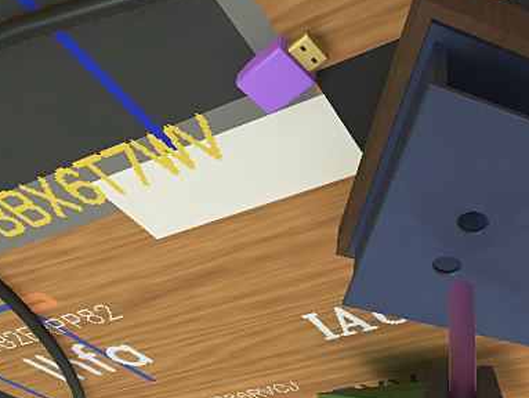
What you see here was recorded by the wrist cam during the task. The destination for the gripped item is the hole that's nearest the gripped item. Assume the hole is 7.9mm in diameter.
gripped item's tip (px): (461, 288)
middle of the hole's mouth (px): (446, 266)
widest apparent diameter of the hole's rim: 27 px
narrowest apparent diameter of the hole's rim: 17 px
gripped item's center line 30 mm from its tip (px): (462, 385)
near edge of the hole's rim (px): (446, 257)
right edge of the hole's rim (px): (460, 266)
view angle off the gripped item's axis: 58 degrees
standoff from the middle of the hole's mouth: 8.6 mm
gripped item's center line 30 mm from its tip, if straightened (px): (462, 381)
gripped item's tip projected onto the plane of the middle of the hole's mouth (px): (461, 264)

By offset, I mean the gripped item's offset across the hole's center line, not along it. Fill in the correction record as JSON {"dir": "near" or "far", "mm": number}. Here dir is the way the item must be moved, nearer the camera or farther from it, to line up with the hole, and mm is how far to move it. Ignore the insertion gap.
{"dir": "far", "mm": 1.0}

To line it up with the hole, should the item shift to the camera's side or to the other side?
the other side

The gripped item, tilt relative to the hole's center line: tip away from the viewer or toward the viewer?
toward

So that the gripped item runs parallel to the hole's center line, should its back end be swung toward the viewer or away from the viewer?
toward

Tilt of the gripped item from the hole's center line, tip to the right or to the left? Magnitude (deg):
0 degrees

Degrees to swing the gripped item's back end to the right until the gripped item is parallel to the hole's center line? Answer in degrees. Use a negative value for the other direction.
0

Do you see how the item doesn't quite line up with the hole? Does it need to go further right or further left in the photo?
It needs to go further left.
